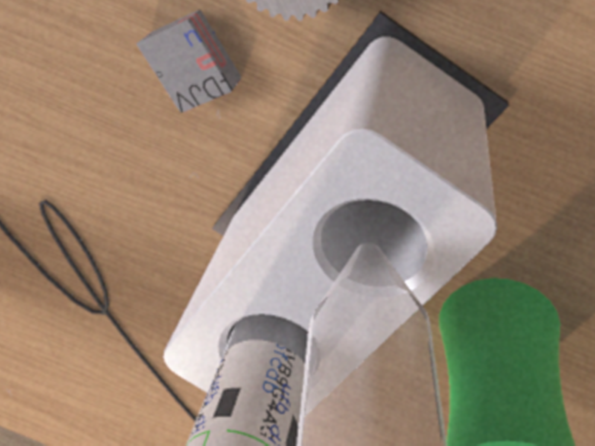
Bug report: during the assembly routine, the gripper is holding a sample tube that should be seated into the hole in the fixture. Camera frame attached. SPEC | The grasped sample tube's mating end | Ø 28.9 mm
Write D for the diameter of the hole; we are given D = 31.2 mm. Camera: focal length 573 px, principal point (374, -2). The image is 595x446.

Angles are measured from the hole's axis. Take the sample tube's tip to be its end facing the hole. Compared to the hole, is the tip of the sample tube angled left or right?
Left.

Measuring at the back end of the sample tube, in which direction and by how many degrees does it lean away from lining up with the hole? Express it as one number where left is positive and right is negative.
-7.9°

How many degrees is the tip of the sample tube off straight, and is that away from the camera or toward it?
3.4°, away from the camera

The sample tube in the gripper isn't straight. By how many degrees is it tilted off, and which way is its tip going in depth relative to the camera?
3.4°, tip away from the camera

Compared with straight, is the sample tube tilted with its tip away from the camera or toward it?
It's tilted with its tip away from the camera.

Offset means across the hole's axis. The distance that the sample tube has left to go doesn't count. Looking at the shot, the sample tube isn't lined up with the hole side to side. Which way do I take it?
Right

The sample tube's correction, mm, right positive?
1 mm
